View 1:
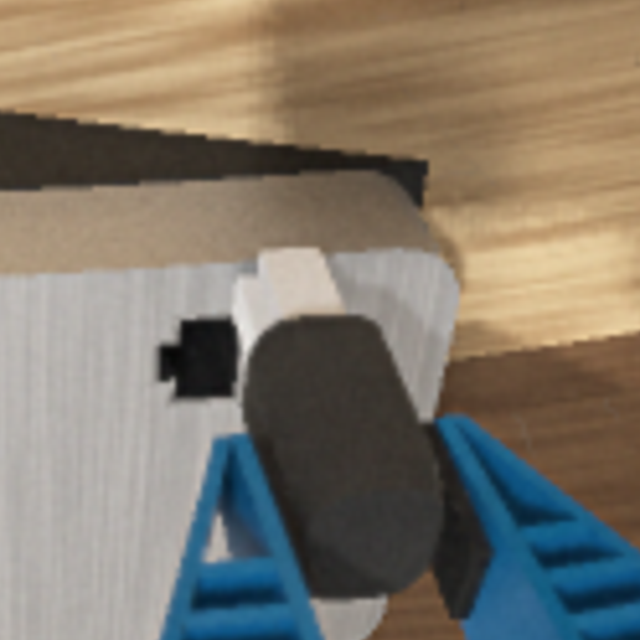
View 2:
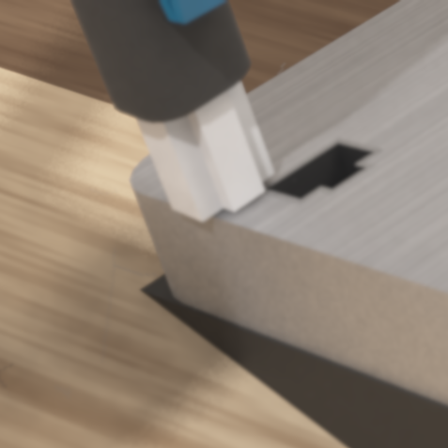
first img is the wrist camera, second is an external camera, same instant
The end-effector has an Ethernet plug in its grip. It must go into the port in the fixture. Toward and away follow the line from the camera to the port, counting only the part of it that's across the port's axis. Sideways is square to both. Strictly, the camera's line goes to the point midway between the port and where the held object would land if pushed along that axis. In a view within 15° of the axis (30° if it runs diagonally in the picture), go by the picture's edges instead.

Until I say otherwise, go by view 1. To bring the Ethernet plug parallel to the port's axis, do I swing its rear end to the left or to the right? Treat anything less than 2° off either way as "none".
none
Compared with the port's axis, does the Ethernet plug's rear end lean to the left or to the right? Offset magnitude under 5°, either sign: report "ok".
ok
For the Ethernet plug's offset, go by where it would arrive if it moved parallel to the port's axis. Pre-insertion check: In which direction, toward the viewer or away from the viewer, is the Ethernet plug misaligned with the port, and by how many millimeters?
Toward the viewer, 6.3 mm
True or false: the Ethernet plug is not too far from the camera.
True
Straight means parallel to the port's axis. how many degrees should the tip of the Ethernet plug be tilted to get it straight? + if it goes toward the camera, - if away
+3°
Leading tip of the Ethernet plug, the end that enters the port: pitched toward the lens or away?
Away
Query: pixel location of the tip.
(283, 291)
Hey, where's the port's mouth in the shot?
(207, 359)
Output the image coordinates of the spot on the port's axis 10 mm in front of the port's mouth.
(224, 417)
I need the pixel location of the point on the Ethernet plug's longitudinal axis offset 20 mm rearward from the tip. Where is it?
(322, 404)
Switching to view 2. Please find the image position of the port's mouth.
(319, 170)
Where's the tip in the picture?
(224, 192)
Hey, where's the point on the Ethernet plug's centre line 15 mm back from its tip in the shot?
(183, 87)
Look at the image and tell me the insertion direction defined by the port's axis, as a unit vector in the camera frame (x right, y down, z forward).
[0.26, 0.82, 0.51]
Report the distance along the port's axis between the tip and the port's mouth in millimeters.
0.5 mm
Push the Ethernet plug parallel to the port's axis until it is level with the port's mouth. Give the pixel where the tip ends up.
(225, 196)
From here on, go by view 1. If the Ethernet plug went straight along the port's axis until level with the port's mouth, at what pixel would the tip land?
(281, 288)
